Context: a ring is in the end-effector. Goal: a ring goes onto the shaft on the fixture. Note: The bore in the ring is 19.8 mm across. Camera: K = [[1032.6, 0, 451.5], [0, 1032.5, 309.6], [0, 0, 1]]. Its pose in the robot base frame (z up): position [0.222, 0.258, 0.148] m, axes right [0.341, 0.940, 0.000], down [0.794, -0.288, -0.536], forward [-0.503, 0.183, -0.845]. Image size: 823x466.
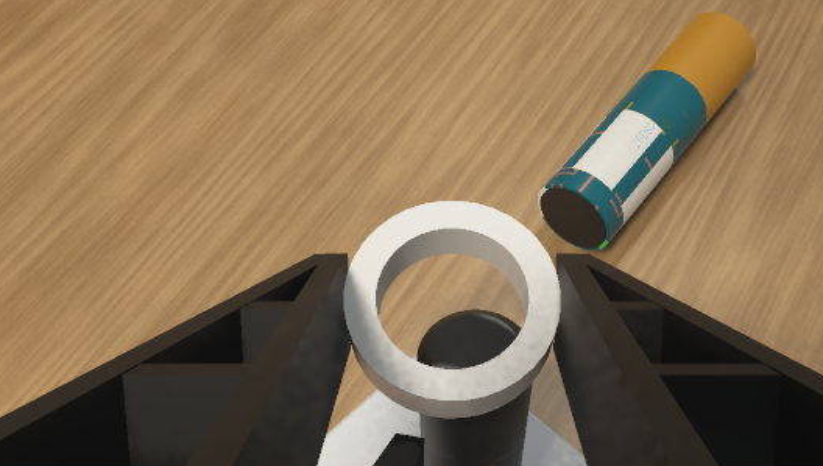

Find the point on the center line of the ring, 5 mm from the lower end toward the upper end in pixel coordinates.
[452, 305]
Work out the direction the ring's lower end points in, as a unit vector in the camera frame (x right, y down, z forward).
[-0.01, 0.38, 0.92]
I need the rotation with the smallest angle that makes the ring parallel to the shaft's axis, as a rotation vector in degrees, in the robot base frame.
[-3, -10, 0]
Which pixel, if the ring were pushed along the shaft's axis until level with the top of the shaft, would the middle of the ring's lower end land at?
[451, 353]
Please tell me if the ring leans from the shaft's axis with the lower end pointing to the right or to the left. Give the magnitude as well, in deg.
1 degree left
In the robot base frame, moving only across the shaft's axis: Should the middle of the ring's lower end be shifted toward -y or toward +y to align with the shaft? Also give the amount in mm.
3.3 mm +y
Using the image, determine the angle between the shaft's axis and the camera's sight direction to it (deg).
30
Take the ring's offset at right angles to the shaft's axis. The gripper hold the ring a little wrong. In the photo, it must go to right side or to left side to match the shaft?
Right side
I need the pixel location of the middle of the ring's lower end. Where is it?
[451, 319]
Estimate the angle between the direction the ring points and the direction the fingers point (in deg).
38
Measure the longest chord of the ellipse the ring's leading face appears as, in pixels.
206
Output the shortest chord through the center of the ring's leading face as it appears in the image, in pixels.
190
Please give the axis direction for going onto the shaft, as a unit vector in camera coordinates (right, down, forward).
[0.00, 0.54, 0.84]
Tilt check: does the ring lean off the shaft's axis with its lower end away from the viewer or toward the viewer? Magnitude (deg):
10 degrees away
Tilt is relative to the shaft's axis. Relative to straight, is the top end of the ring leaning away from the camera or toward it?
It leans 10 degrees toward the camera.
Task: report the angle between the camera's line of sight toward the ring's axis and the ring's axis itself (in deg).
22
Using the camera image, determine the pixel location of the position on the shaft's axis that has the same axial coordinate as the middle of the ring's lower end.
[477, 318]
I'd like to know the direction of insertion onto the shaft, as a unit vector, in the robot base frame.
[0.00, 0.00, -1.00]
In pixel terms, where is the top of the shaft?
[476, 352]
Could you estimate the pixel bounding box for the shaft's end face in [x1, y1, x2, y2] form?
[430, 314, 521, 393]
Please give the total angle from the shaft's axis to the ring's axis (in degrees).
10
